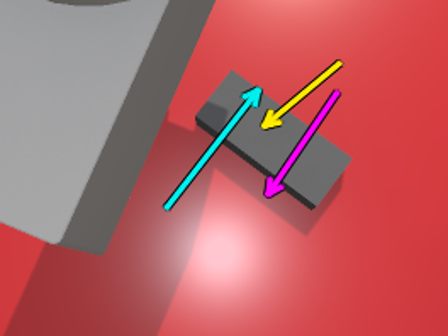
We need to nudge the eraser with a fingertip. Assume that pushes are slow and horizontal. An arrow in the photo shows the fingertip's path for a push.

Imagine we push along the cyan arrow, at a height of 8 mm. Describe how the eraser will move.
It slides, and turns clockwise by about 45° (seen from above).
